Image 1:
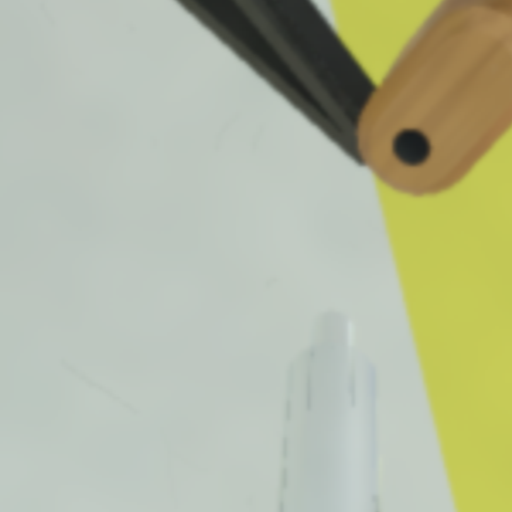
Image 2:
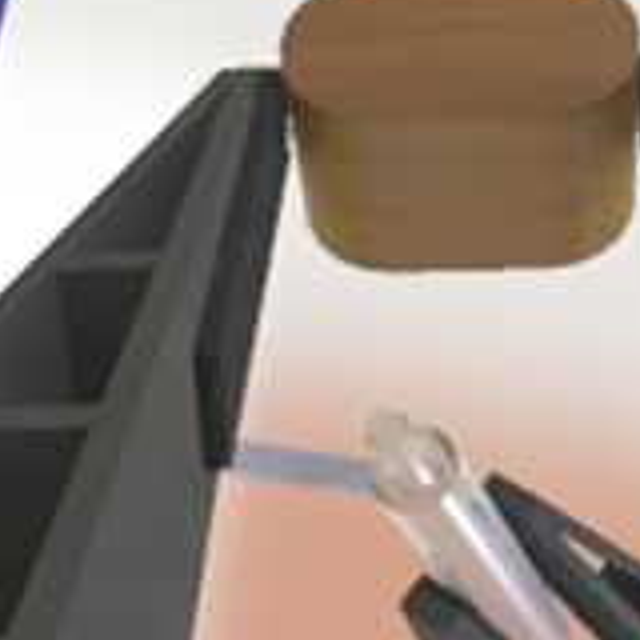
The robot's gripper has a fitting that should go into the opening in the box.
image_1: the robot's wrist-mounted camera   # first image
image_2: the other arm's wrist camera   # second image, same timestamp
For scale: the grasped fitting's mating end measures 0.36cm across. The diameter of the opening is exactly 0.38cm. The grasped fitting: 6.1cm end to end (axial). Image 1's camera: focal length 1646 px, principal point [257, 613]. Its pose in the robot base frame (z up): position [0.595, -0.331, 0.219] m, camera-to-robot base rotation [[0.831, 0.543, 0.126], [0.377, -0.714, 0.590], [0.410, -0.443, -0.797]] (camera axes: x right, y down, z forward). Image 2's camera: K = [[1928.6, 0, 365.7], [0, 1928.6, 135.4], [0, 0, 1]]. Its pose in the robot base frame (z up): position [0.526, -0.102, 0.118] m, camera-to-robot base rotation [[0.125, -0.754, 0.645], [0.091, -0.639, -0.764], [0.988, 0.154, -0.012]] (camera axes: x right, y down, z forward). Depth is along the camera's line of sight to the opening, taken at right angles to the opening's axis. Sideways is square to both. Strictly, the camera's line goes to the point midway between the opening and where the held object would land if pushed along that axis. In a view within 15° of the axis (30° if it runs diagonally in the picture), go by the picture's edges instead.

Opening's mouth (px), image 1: [411, 147]
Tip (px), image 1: [331, 328]
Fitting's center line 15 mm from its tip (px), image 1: [330, 423]
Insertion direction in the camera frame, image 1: [0.30, -0.63, 0.72]
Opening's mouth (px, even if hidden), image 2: [395, 215]
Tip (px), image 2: [385, 429]
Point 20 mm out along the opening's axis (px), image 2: [414, 389]
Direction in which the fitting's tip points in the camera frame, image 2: [-0.26, -0.48, -0.84]
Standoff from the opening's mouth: 28.8 mm
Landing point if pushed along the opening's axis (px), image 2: [353, 190]
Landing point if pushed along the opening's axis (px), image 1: [411, 181]

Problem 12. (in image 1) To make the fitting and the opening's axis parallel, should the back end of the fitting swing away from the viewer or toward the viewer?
Away

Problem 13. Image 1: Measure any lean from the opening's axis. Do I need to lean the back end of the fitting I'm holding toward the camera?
No.

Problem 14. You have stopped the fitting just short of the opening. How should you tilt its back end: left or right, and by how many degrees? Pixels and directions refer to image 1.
Left, 13.1°

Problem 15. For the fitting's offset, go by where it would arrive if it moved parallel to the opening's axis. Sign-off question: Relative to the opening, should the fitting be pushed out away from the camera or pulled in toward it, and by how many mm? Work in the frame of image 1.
In toward the camera, 3.2 mm

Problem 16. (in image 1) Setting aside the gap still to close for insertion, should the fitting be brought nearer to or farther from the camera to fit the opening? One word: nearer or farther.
nearer

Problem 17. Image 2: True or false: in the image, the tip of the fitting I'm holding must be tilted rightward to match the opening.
True

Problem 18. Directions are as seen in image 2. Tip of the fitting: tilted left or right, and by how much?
Left by 11.7°
